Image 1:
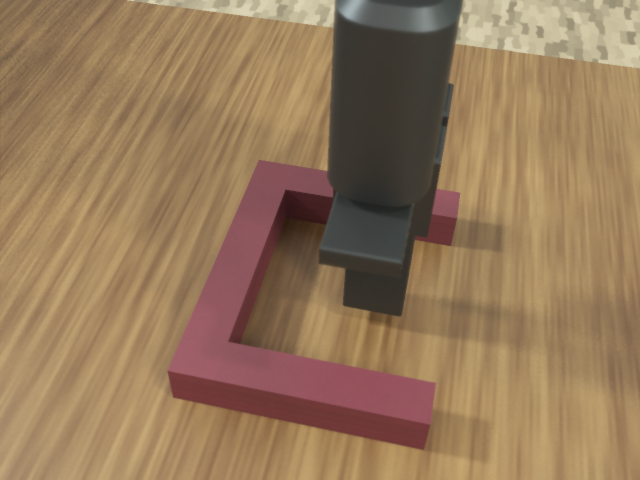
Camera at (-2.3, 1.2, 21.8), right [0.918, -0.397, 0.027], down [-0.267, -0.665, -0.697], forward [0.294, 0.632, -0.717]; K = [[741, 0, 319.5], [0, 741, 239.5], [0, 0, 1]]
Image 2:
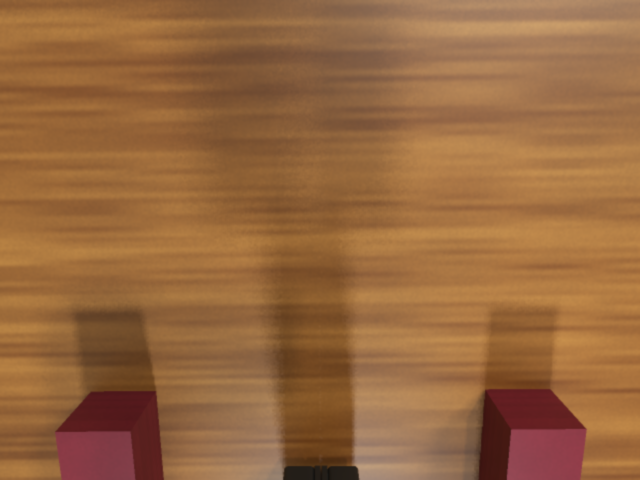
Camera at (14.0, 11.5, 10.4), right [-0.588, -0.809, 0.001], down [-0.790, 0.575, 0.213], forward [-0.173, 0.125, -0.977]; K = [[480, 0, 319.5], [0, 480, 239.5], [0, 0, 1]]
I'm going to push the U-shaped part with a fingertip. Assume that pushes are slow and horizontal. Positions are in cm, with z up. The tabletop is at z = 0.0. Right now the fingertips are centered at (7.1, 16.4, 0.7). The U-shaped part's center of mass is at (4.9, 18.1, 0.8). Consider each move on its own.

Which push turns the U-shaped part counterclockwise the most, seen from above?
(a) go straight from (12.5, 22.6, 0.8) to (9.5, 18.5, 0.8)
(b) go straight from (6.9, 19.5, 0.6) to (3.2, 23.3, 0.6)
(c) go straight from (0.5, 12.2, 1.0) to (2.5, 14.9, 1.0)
(b)
